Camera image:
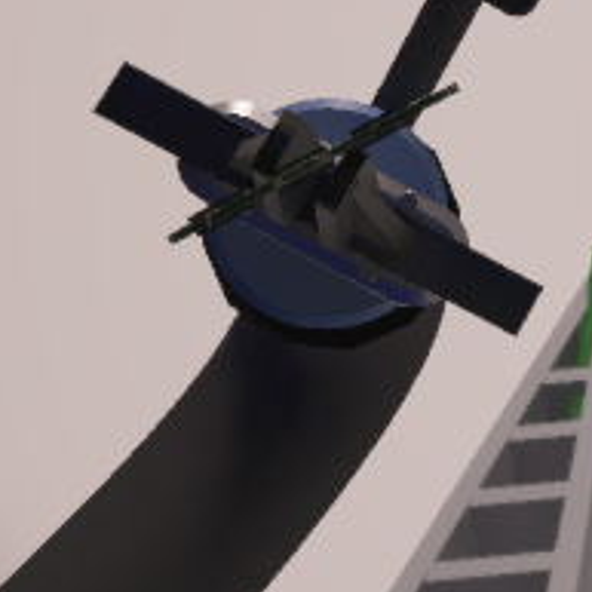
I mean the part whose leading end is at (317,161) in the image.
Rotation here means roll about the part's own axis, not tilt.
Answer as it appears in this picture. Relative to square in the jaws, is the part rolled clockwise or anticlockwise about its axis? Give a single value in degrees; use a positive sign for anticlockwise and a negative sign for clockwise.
-31
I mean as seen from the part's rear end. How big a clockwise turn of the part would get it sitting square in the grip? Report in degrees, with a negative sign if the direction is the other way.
31
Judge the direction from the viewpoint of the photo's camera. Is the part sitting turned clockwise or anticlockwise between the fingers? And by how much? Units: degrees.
31° clockwise
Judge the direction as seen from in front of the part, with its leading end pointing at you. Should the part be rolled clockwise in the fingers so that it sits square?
No
